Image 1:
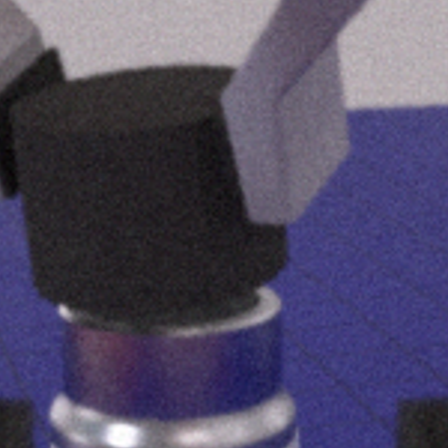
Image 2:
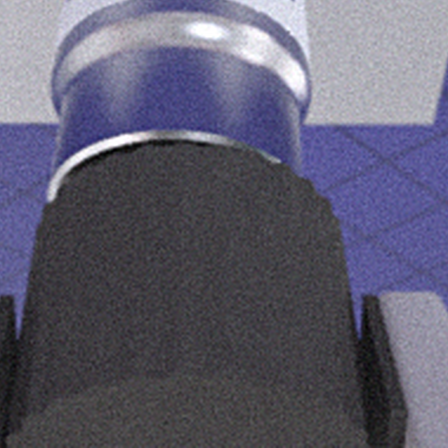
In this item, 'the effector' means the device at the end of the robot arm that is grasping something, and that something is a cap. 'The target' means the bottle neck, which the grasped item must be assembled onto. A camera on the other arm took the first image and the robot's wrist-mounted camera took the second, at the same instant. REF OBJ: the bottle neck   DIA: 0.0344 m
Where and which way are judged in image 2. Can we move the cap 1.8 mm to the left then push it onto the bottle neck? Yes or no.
No. Tilt the cap's back end 7.0° away from the viewer, pivoting on its leading end. Then make that move, and slide it straight on.
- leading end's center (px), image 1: (160, 267)
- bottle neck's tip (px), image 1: (170, 299)
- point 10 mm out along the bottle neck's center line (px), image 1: (168, 236)
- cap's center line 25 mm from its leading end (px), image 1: (143, 111)
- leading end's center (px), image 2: (188, 246)
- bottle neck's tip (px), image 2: (176, 210)
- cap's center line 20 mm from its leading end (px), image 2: (188, 404)
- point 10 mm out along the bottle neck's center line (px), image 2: (173, 283)
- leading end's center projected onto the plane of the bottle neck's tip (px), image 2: (189, 212)
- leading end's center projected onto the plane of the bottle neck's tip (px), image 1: (161, 298)
